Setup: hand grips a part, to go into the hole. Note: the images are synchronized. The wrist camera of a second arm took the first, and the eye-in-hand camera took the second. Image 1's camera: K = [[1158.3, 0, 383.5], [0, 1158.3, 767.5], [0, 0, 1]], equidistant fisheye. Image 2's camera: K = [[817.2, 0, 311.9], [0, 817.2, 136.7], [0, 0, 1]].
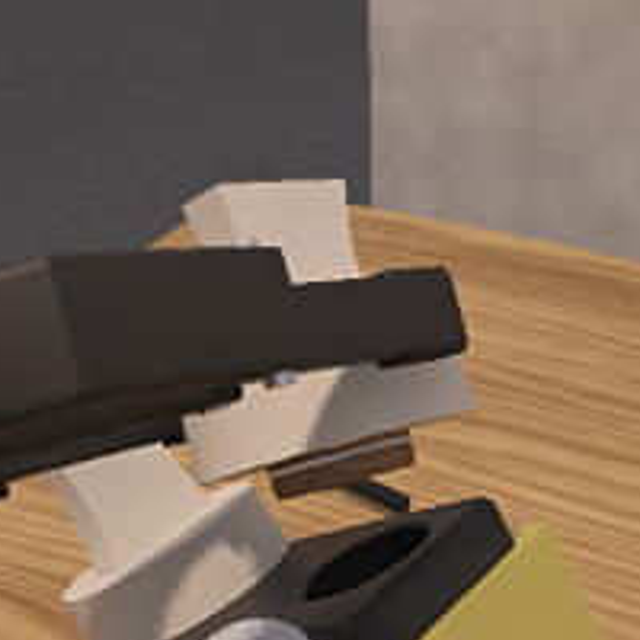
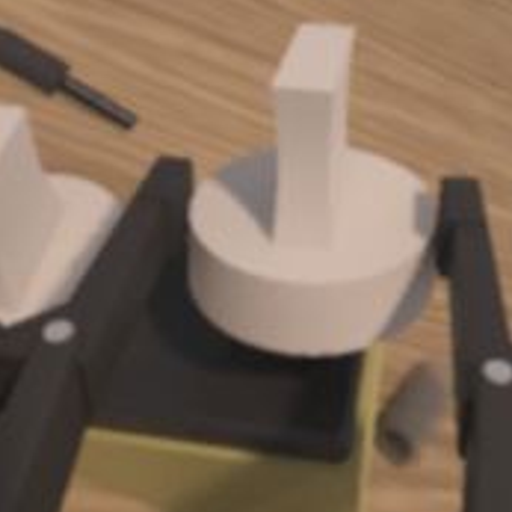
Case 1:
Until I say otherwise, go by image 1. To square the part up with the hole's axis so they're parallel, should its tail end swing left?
yes
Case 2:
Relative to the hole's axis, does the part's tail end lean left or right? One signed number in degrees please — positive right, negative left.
13
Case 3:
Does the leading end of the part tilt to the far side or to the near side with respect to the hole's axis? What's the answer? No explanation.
near side
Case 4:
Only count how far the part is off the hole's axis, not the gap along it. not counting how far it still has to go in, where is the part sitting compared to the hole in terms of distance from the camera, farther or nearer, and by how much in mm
nearer, 6.9 mm
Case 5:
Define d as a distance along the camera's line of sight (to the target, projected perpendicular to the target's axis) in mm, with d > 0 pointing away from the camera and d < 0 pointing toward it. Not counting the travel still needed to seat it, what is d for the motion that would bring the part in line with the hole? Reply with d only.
6.9
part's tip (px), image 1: [346, 482]
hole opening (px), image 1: [364, 559]
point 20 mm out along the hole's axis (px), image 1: [318, 478]
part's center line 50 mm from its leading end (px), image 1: [280, 247]
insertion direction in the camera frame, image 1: [0.46, 0.79, 0.41]
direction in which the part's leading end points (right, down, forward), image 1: [0.26, 0.93, 0.25]
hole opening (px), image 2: [285, 323]
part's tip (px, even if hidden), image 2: [311, 291]
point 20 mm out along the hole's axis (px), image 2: [278, 278]
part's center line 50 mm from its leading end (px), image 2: [315, 107]
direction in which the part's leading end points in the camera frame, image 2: [-0.01, 0.87, 0.49]
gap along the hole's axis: 17.6 mm
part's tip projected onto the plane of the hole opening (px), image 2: [315, 330]
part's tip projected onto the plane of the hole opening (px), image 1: [387, 556]
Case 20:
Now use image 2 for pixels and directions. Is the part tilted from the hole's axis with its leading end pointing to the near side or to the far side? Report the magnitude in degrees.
near side, 16°
